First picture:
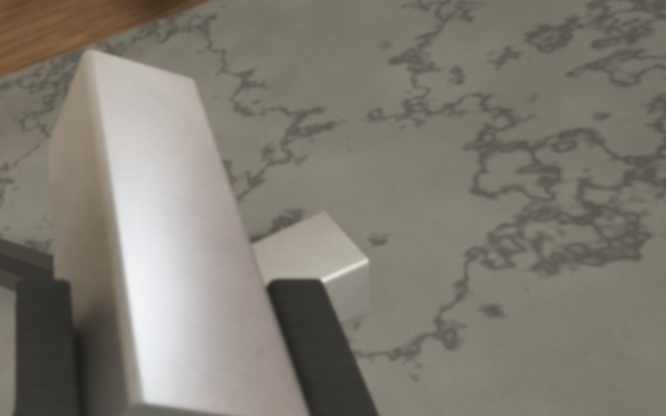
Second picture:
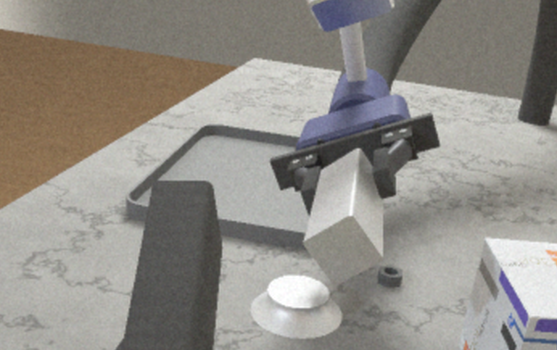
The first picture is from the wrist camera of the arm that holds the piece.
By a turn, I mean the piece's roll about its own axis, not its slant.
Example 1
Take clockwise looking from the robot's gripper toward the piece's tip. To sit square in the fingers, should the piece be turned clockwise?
No

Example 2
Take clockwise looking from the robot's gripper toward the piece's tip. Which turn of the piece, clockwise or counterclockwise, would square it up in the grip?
Counterclockwise

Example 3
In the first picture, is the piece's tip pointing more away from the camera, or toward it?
Away
